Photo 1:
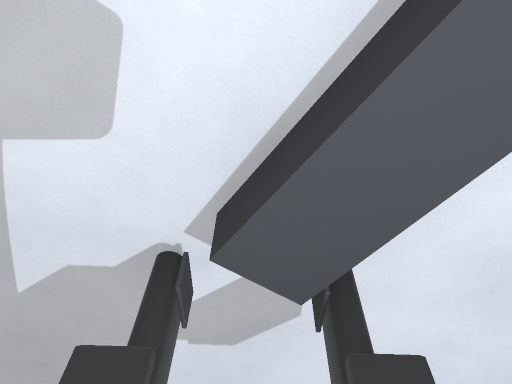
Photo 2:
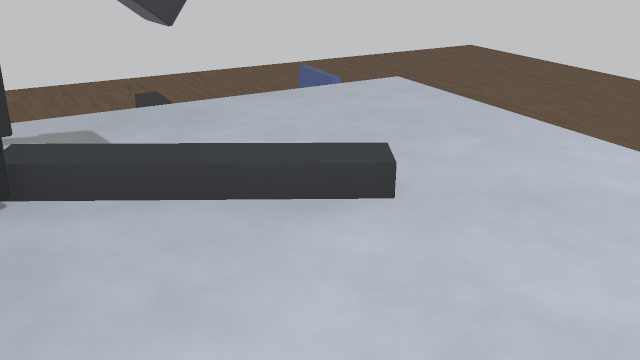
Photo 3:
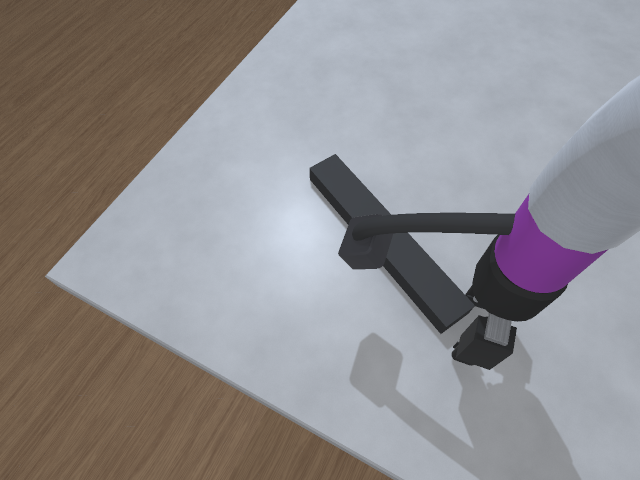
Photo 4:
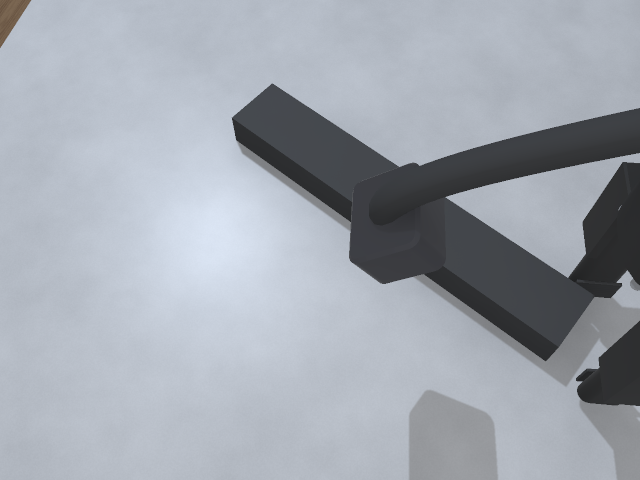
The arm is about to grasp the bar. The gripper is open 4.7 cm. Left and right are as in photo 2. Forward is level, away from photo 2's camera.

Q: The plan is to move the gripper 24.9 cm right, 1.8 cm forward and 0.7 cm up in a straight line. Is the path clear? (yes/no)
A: no
